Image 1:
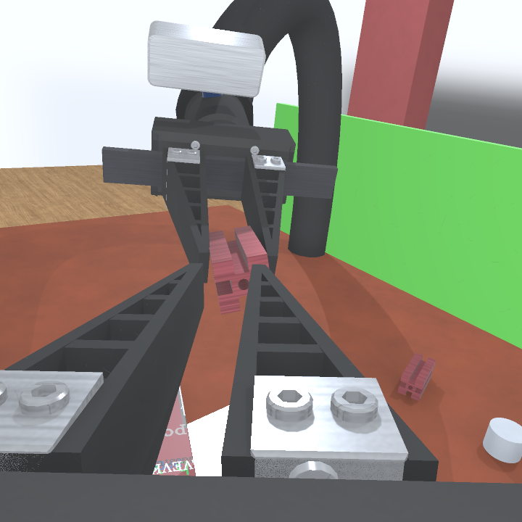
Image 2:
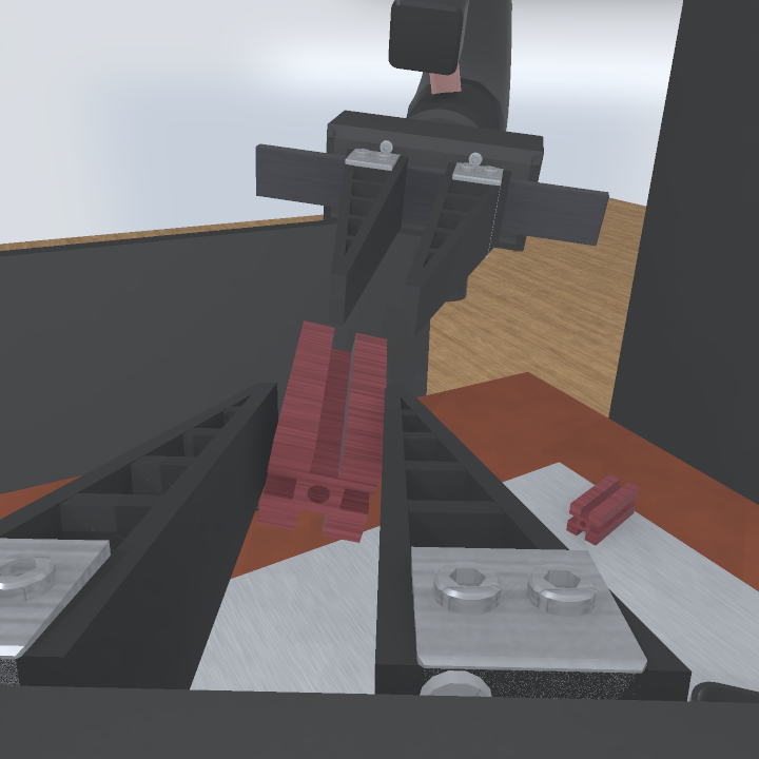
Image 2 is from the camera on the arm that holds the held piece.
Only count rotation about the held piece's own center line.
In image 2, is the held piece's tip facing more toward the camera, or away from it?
Away
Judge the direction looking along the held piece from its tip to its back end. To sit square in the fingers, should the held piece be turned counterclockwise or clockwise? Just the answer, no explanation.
Clockwise
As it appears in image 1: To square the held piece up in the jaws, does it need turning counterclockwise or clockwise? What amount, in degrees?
Clockwise, 13.2°
